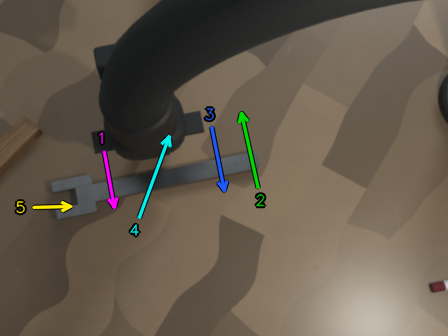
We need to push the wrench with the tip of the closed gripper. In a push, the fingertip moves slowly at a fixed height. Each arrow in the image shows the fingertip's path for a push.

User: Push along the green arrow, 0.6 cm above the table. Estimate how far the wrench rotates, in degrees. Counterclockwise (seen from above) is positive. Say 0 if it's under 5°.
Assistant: 27
